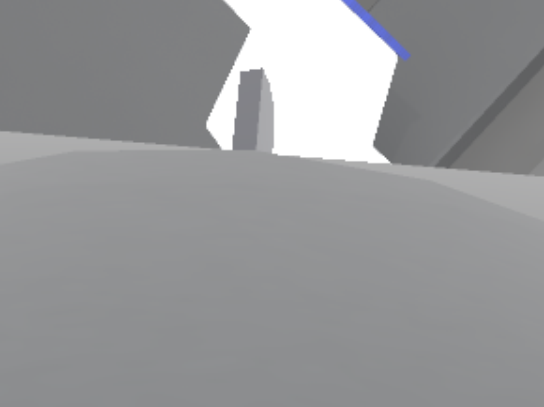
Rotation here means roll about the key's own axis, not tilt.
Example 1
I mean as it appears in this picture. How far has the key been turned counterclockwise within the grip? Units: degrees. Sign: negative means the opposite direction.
16
